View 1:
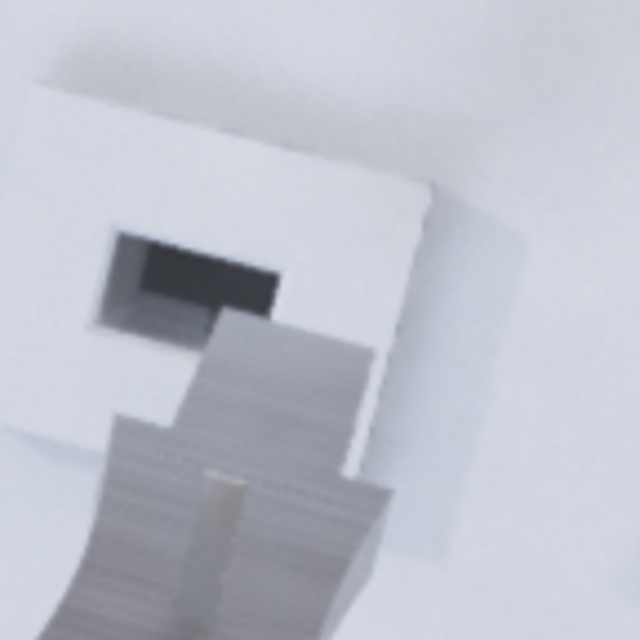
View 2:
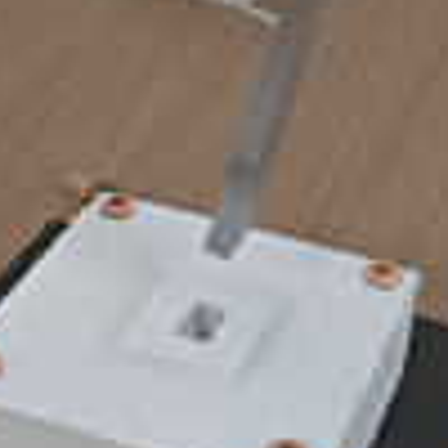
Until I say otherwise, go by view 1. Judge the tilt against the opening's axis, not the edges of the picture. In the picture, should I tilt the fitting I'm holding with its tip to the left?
Yes
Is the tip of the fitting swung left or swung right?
It's swung right.
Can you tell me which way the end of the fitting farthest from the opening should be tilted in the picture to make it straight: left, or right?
Right
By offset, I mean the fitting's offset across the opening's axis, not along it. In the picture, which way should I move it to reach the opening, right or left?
left
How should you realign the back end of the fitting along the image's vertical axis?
Tilt it up
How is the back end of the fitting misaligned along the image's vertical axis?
Tilted down
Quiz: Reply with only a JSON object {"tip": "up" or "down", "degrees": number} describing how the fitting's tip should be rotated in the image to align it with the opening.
{"tip": "down", "degrees": 11.3}
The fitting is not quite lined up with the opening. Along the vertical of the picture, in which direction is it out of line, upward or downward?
Downward
